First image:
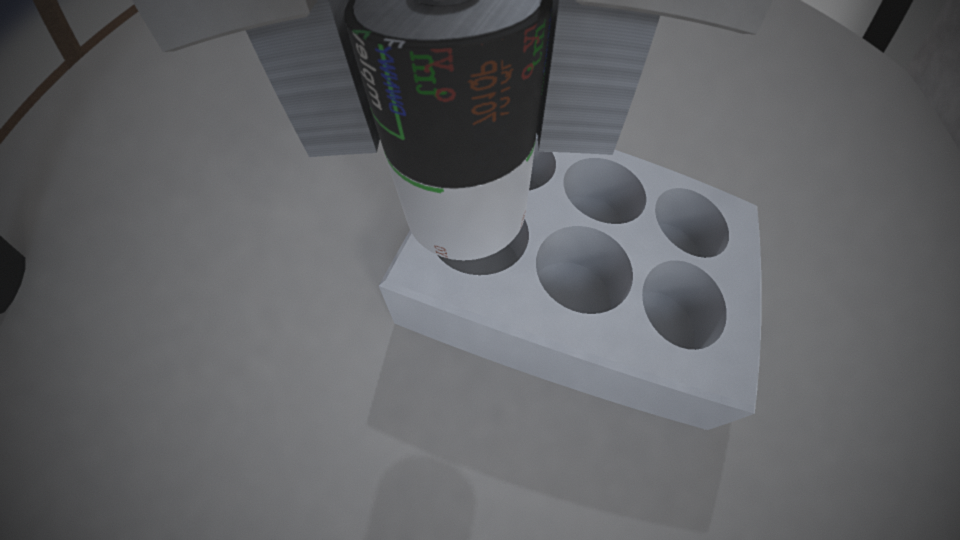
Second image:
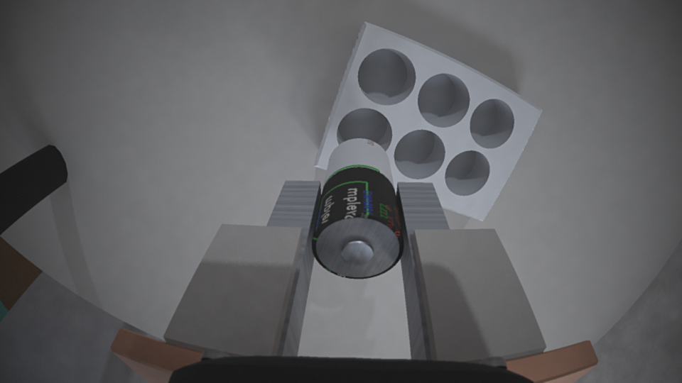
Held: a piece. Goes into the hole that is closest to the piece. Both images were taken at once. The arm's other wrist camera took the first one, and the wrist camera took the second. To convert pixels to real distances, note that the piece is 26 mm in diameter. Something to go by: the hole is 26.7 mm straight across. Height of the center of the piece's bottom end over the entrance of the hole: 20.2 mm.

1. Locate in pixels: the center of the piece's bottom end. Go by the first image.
(465, 207)
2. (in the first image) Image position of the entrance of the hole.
(479, 231)
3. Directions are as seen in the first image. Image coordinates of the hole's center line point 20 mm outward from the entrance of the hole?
(481, 181)
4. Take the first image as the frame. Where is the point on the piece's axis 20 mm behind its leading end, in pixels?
(460, 145)
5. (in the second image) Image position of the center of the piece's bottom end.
(359, 166)
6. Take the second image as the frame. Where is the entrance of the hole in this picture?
(364, 135)
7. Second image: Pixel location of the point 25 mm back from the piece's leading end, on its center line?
(358, 200)
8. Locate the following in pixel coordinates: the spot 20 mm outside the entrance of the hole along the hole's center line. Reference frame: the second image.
(367, 148)
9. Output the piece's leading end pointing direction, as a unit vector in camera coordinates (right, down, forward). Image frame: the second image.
[0.06, -0.54, 0.84]
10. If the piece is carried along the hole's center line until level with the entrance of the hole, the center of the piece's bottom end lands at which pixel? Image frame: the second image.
(357, 150)
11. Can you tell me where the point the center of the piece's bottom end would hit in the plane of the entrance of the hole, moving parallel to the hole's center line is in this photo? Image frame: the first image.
(465, 255)
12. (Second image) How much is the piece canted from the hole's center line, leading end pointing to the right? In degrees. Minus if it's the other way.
3
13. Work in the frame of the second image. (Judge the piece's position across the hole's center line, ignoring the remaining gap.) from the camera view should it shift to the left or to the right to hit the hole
to the right
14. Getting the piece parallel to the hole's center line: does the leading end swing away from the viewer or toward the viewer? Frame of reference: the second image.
Away
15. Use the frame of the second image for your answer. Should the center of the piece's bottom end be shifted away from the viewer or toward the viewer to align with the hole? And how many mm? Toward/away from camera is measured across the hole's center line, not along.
7 mm toward
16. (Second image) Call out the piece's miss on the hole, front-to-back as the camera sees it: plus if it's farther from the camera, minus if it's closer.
+7 mm
